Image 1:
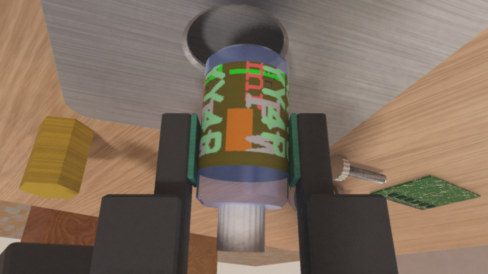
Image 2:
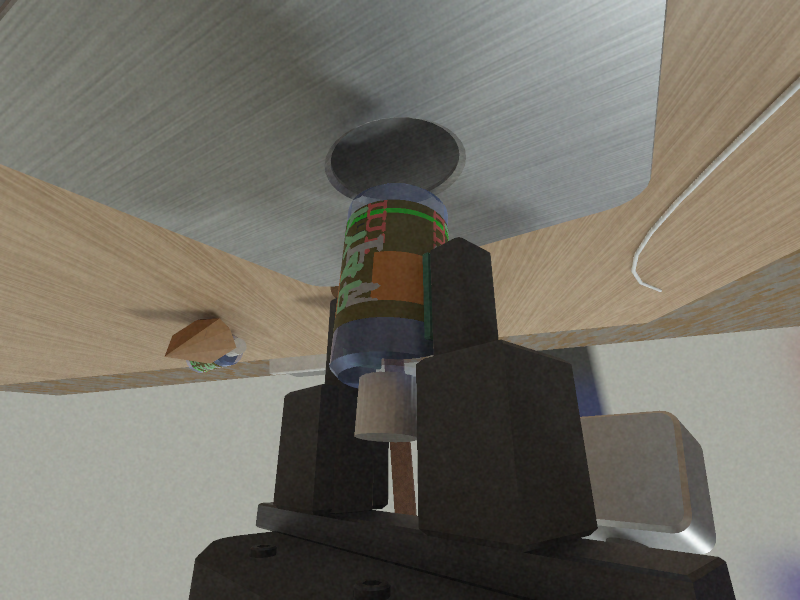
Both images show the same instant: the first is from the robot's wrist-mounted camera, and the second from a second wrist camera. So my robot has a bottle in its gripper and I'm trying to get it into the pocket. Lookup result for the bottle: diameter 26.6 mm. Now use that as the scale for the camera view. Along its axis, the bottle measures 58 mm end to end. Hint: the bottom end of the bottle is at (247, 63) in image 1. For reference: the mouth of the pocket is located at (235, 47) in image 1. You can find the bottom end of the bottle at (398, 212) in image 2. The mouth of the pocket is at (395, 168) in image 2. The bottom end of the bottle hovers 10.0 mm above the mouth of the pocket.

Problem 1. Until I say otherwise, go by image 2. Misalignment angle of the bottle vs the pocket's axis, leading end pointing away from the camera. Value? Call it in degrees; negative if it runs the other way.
9

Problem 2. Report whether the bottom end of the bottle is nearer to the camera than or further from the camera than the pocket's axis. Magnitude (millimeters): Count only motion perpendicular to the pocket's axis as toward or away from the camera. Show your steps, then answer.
Image 2: leading end at (398, 212), pocket at (395, 168)
Image 1: leading end at (247, 63), pocket at (235, 47)
Let g be the gap along the axis, d the offset away from image 2's camera, and s the offset to the right in image 2
s ≈ -0.4 mm
In image 2 it looks 11.3 mm out along the axis: 0.81 g + 0.58 d = 11.3
In image 1 it looks 4.9 mm out along the axis: 0.73 g - 0.49 d - 0.47 s = 4.9
Solving: g = 10.1 mm, d = 5.4 mm
Answer: further, 5.4 mm

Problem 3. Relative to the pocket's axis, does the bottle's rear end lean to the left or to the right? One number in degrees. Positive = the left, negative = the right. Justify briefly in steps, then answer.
Leading end at (398, 212)
50 mm back along its center line: (388, 398)
If it were straight, that would be at (415, 402)
The difference has a component of 24.7 px to the left
At about 4.48 px/mm, that's 24.7 / 4.48 = 5.5 mm
Its rear end leans asin(5.5 / 50) = 6° that way, so its leading end points to the right
Answer: 6

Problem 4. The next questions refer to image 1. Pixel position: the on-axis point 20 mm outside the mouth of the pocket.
(234, 94)

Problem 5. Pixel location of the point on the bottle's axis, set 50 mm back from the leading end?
(241, 220)

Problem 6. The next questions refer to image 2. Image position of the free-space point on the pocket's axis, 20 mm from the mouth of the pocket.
(401, 236)

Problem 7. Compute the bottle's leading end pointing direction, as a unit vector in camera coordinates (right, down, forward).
[0.04, -0.89, 0.45]

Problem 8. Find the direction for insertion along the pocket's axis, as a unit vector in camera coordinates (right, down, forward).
[-0.08, -0.95, 0.30]

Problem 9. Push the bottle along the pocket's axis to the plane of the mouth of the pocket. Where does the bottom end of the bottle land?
(395, 180)

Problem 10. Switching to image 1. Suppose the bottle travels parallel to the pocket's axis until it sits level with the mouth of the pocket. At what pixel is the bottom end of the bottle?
(247, 40)

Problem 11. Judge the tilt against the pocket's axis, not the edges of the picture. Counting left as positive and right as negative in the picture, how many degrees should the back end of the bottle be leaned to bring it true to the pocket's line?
-2°

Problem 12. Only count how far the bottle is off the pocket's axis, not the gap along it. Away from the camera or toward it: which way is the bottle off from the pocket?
toward

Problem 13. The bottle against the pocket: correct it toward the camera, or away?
away
